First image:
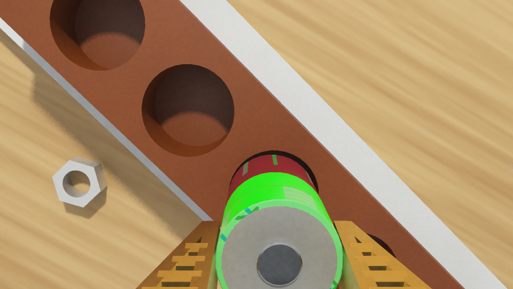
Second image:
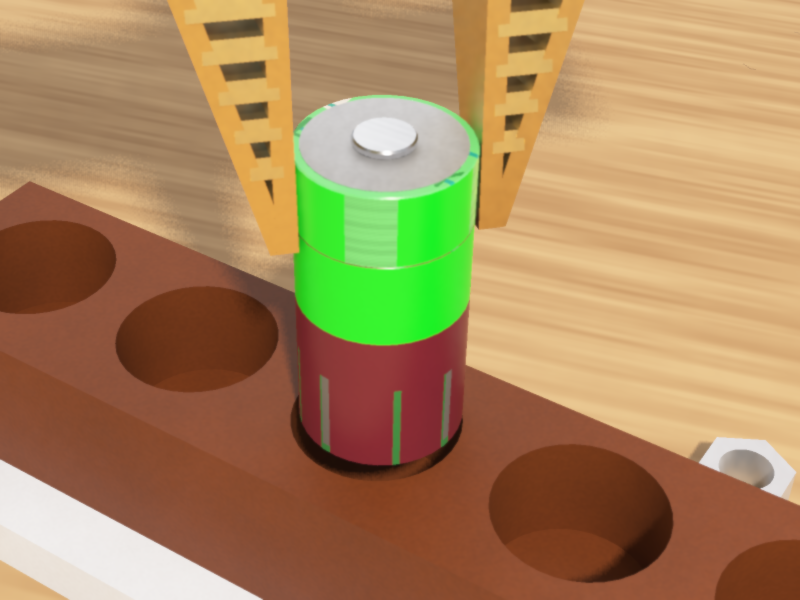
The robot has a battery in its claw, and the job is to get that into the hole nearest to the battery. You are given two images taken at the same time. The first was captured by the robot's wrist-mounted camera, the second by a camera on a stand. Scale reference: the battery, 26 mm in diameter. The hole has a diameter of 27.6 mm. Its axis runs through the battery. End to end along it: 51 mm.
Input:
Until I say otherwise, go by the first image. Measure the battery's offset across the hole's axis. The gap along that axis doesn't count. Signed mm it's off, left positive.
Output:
1 mm
